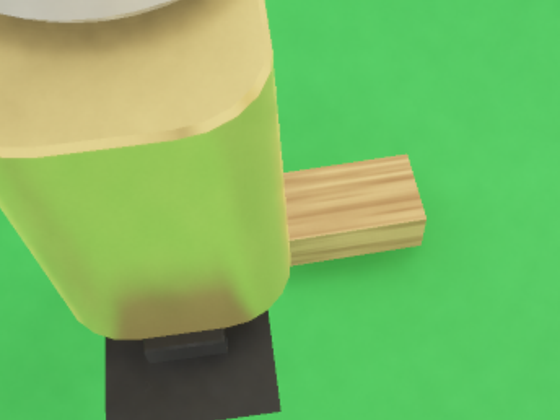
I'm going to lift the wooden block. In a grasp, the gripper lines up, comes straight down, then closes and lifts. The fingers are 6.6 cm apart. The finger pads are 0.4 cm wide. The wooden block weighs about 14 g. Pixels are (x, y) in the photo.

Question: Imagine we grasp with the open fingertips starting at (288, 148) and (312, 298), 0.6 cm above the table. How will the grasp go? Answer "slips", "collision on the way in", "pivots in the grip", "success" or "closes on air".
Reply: success
